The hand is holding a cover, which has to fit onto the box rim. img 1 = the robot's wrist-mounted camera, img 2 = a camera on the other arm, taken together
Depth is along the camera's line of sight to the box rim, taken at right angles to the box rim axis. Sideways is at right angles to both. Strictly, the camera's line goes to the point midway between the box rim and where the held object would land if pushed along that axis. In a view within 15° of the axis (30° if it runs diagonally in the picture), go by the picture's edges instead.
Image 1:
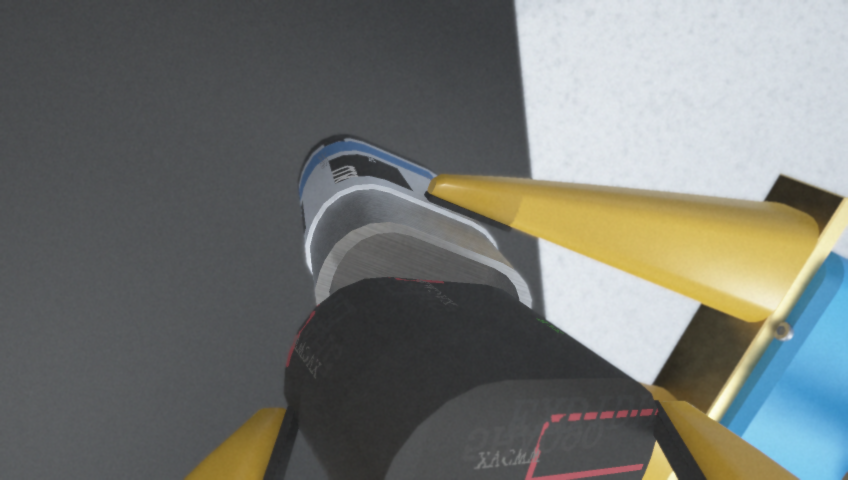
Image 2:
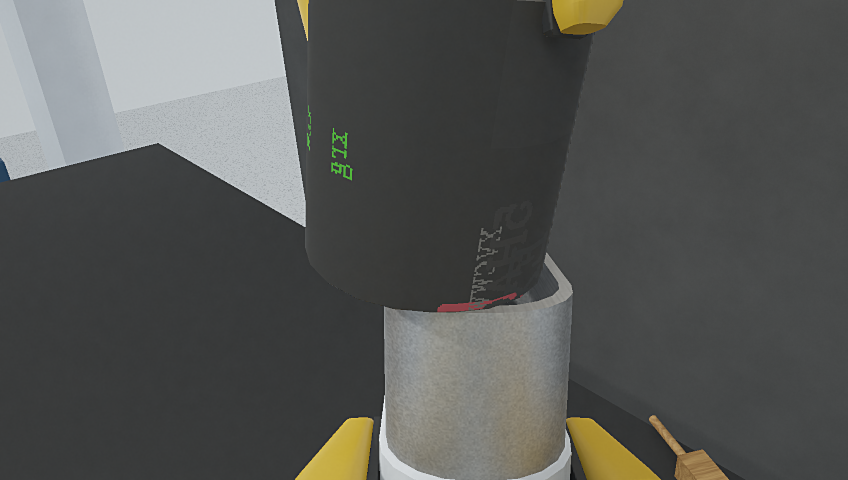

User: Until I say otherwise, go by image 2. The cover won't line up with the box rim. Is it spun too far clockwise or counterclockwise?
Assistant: It's spun 9° too far counterclockwise.
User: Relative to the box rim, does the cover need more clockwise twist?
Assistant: Yes.
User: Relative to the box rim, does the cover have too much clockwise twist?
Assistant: No.
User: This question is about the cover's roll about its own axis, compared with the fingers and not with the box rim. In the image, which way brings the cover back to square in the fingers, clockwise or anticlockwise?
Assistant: anticlockwise
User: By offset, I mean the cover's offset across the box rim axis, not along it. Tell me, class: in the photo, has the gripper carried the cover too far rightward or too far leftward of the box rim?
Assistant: It has carried it too far leftward.
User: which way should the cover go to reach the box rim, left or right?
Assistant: right
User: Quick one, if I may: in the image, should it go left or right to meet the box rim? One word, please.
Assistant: right
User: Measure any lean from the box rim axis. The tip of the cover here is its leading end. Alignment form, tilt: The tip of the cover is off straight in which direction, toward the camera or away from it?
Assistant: The tip is off straight by 16° away from the camera.
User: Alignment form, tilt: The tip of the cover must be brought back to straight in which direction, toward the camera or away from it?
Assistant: The tip must be brought back 16° toward the camera.
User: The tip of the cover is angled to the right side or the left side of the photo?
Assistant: It is angled to the left side.
